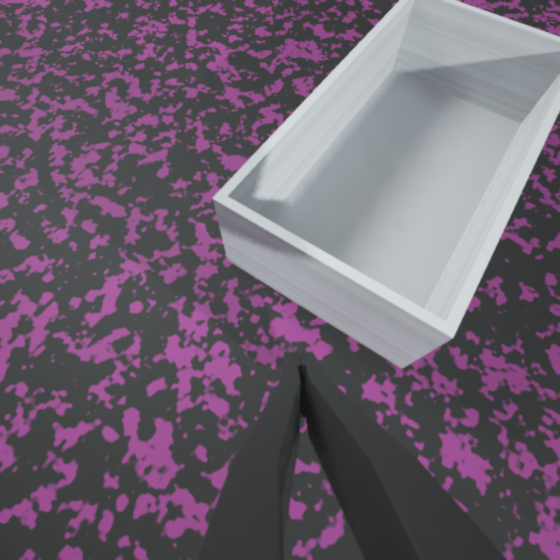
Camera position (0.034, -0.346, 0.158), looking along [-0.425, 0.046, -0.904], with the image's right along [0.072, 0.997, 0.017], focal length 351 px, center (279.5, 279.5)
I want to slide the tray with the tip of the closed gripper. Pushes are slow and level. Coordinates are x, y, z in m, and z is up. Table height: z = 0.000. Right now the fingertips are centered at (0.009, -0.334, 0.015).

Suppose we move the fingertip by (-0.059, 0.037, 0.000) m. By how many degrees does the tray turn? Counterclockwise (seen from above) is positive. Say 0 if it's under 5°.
0

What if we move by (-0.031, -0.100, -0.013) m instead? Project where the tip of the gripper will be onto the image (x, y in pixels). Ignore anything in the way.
(72, 326)

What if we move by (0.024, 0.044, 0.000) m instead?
(420, 432)
